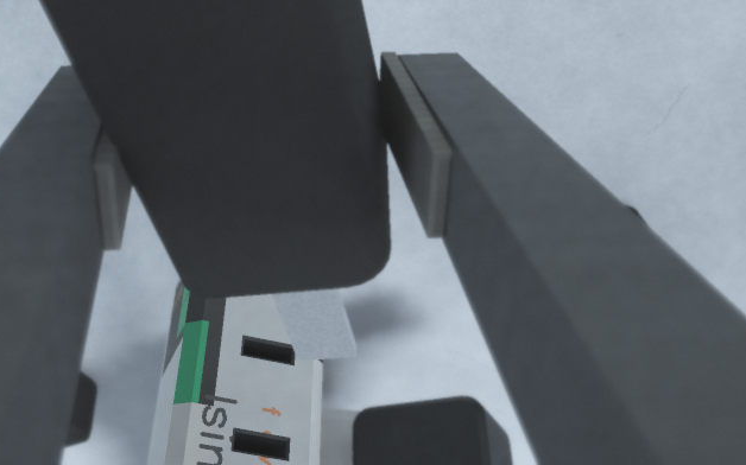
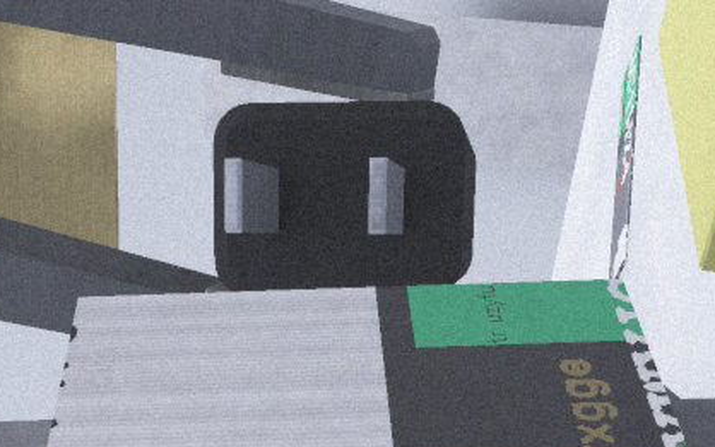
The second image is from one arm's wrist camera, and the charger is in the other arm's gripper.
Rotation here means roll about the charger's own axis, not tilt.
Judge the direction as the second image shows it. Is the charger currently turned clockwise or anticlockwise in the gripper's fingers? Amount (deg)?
anticlockwise, 8°
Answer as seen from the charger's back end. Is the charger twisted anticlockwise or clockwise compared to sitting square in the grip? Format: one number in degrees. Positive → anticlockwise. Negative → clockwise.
-8
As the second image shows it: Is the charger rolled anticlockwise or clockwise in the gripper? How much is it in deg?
anticlockwise, 8°
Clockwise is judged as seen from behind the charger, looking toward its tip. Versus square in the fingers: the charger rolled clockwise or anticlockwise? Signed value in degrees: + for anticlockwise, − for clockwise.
-8
